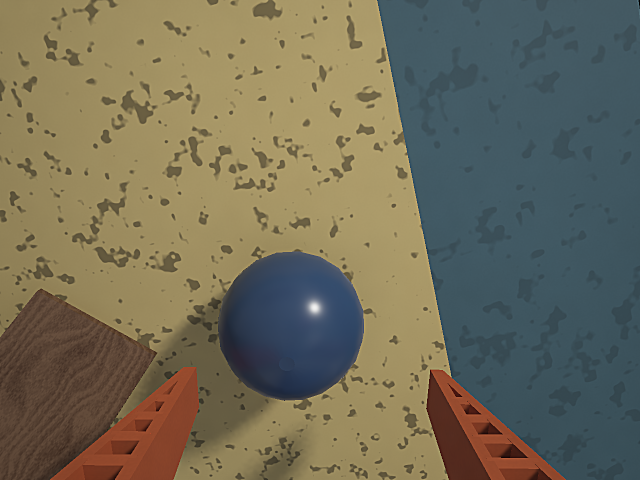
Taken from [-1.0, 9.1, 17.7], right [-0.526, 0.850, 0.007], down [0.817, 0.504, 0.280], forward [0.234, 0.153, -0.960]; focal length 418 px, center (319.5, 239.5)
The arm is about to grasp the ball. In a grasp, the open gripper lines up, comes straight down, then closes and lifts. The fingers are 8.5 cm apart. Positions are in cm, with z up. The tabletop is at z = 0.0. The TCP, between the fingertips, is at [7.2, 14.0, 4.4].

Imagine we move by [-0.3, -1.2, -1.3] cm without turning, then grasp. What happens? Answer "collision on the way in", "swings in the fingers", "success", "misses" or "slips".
success
